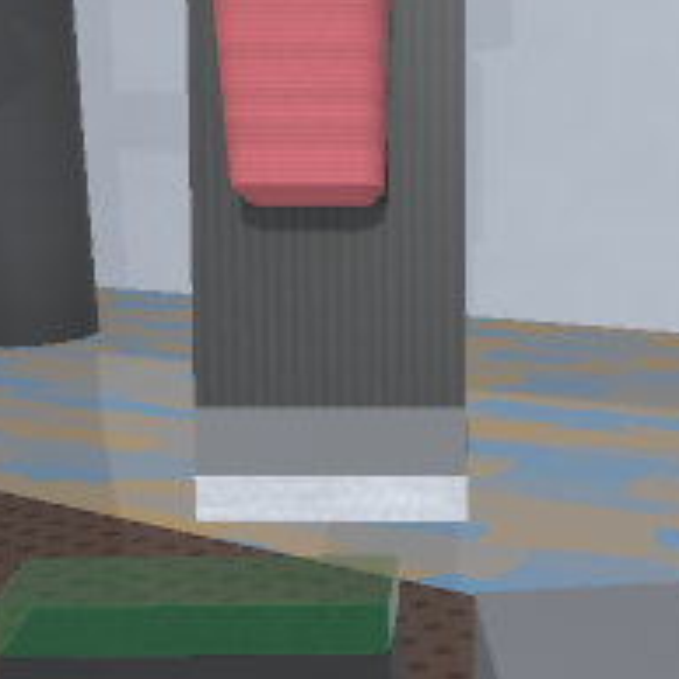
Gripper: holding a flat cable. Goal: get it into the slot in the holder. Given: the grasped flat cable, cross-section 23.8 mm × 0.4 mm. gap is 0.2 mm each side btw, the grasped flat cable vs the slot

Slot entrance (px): (200, 578)
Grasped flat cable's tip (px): (331, 520)
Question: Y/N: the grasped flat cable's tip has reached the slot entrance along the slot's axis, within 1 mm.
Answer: No
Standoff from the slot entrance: 0.65 cm
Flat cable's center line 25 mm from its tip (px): (328, 234)
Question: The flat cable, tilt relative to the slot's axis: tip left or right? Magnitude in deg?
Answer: Left, 3 degrees
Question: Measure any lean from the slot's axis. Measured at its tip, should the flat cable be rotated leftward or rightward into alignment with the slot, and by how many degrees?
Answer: Rightward, 3°
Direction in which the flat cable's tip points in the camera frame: [0.00, 1.00, 0.09]
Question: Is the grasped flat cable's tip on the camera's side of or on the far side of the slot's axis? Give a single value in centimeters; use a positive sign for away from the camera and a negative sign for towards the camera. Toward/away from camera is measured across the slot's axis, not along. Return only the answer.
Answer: -0.48
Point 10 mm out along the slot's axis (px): (192, 474)
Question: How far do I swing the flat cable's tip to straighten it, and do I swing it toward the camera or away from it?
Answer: 14°, away from the camera
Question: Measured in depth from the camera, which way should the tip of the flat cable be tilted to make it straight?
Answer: Away from the camera
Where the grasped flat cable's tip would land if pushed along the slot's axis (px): (334, 588)
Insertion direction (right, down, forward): [0.00, 0.95, 0.32]
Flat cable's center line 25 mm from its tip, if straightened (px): (318, 238)
